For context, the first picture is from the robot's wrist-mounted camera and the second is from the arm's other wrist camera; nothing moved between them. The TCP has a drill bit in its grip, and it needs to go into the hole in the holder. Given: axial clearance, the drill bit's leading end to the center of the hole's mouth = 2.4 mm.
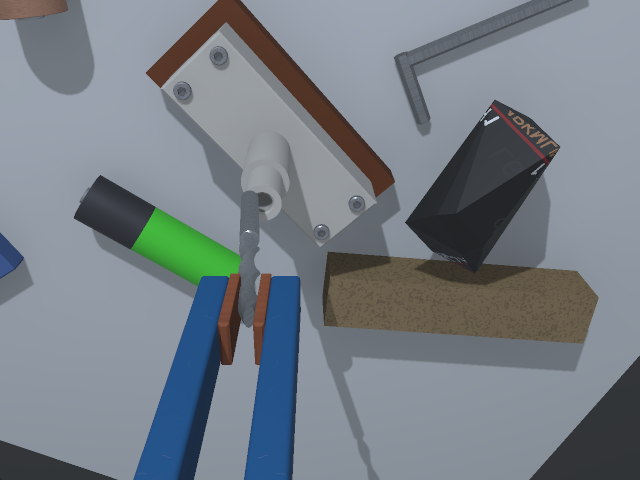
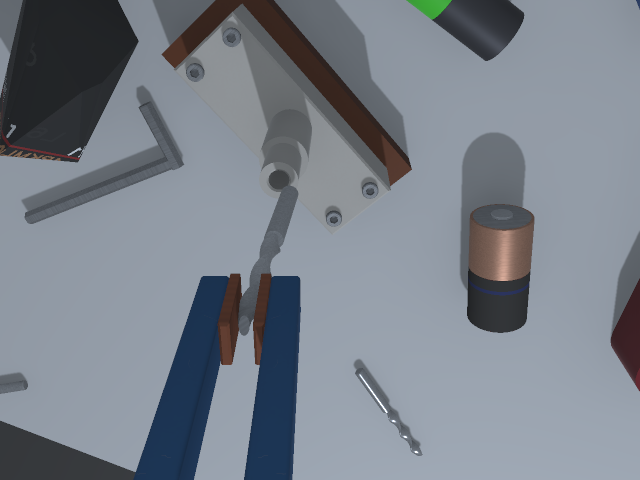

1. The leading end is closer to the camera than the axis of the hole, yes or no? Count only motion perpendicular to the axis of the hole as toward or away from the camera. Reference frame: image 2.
No

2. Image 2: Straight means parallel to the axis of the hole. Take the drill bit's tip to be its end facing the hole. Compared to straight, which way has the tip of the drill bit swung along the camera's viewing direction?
Toward the camera

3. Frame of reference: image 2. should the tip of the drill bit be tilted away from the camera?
yes

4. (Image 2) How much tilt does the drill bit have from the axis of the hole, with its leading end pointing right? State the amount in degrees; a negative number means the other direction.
4

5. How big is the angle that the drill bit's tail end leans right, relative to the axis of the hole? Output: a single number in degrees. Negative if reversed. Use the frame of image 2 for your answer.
-4
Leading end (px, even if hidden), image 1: (249, 198)
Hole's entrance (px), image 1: (262, 203)
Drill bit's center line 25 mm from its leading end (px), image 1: (249, 233)
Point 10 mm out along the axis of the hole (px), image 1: (260, 217)
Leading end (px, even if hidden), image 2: (290, 192)
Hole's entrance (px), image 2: (278, 180)
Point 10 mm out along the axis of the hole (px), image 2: (275, 194)
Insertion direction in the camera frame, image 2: [0.03, -0.45, 0.89]
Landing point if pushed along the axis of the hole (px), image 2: (290, 189)
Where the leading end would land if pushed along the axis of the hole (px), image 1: (250, 194)
